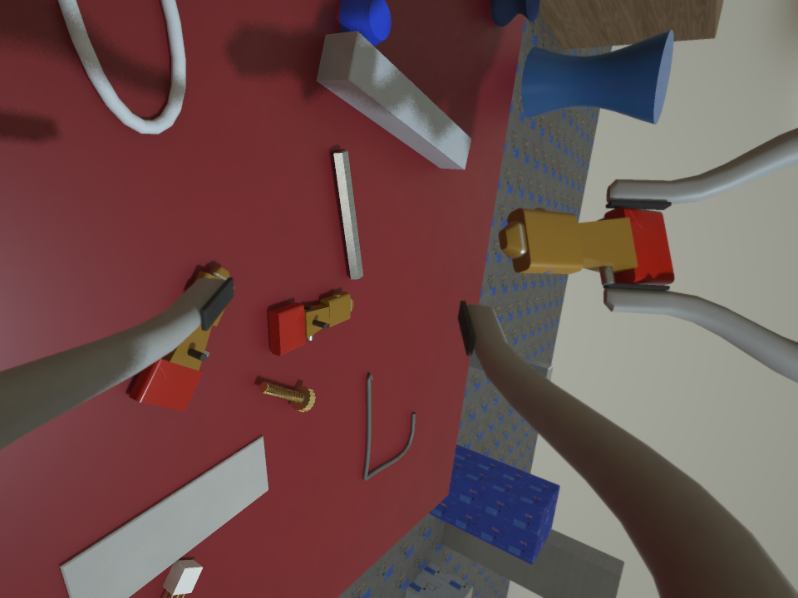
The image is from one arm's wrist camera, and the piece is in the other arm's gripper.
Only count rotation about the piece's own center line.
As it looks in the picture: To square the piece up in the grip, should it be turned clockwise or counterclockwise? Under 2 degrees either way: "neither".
clockwise
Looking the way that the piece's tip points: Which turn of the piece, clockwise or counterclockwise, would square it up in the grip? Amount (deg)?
8 degrees counterclockwise
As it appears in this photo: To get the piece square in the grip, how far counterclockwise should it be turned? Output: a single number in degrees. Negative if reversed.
-8
